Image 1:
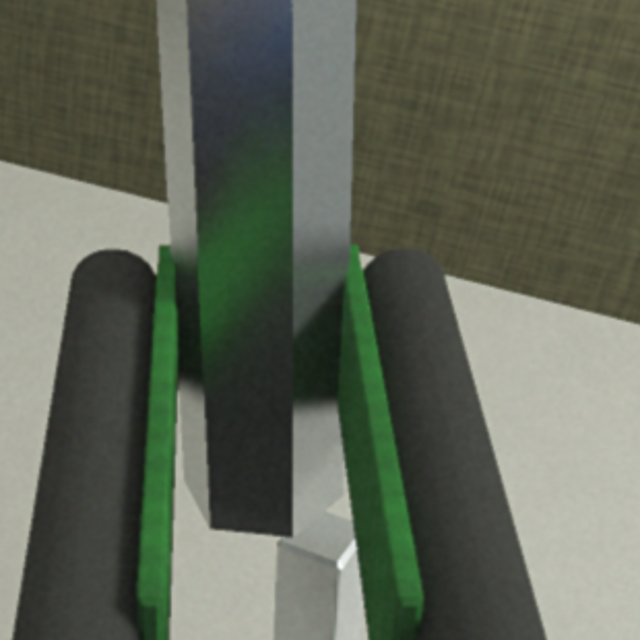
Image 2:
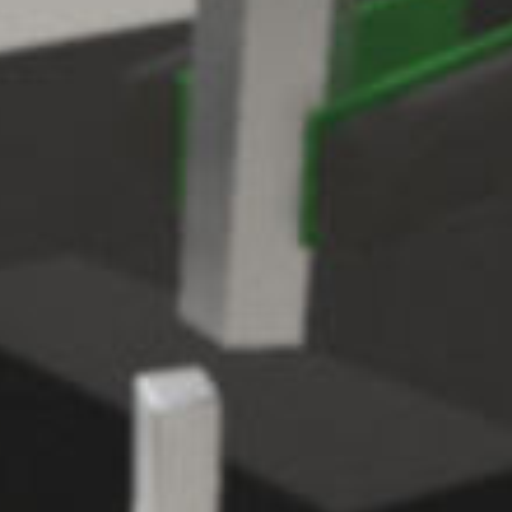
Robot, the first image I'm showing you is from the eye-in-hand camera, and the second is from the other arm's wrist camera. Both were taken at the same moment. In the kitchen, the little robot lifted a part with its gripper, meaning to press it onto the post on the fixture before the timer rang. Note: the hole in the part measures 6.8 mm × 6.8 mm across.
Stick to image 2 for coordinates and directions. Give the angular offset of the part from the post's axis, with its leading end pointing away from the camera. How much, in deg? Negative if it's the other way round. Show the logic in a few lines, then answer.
If it were straight, the part would be seen about 64° from end-on
It's seen about 63° from end-on
Its rear end leans 64 - 63 = 1° towards the camera, so its leading end points away from the camera
So: 1
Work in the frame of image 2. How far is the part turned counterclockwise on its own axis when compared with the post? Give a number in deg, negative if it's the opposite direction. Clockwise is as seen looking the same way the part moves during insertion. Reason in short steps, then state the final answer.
Across its leading end, its midline runs from (201, 333) to (305, 300)
Matched to the post, that would run from (191, 324) to (315, 309)
So it's rolled about 19° counterclockwise
So: 19
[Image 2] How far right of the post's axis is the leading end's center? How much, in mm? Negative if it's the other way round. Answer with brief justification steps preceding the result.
Leading end at (253, 316), post at (179, 385)
Gap along the axis ≈ 7.6 mm
Pushed straight on, it lands at (250, 392)
Its miss has a component of 71.2 px right
Scale that way ≈ 10.95 px/mm
Offset = 71.2 / 10.95 = 6.5 mm
So: 6.5
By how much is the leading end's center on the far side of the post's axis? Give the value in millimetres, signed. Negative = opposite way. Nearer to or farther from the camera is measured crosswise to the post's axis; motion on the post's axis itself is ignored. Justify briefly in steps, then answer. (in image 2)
Image 2: leading end at (253, 316), post at (179, 385)
Image 1: leading end at (262, 490), post at (323, 533)
Let g be the gap along the axis, d the offset away from image 2's camera, and s the offset to the right in image 2
s ≈ 6.5 mm
In image 2 it looks 6.2 mm out along the axis: 0.89 g + 0.47 d - 0.01 s = 6.2
In image 1 it looks 3.1 mm out along the axis: 0.75 g - 0.44 d - 0.49 s = 3.1
Solving: g = 7.7 mm, d = -1.2 mm
So: -1.2
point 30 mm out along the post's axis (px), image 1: (342, 232)
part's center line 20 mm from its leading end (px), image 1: (259, 282)
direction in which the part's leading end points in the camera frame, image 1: [0.03, 0.83, 0.56]
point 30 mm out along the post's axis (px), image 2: (187, 70)
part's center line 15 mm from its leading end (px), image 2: (265, 159)
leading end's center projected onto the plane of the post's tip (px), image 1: (260, 559)
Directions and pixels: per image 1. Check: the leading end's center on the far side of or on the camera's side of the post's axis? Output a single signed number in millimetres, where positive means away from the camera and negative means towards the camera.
-3.9
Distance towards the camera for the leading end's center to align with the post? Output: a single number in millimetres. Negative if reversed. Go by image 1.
-3.9
